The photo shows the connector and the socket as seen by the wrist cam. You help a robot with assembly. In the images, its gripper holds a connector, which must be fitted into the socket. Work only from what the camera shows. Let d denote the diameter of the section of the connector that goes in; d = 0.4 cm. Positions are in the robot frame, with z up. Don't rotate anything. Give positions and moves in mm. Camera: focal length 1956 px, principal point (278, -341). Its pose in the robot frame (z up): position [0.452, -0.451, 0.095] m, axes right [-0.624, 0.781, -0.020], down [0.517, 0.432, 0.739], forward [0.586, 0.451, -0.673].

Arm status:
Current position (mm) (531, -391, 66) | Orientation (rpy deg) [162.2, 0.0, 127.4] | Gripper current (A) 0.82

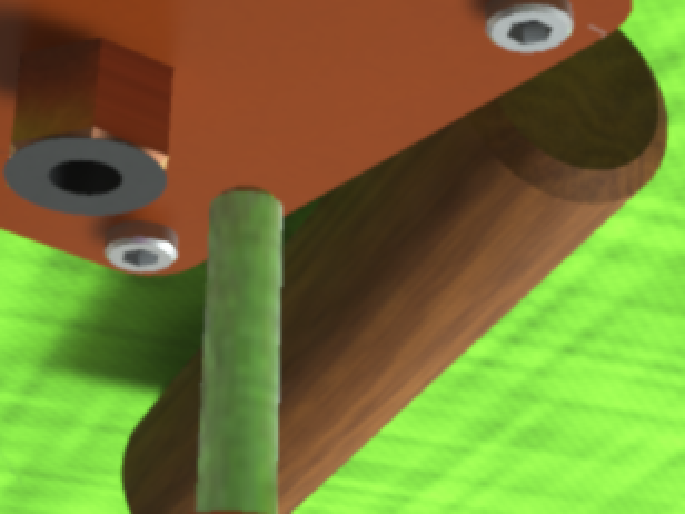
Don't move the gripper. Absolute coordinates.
(531, -391, 66)
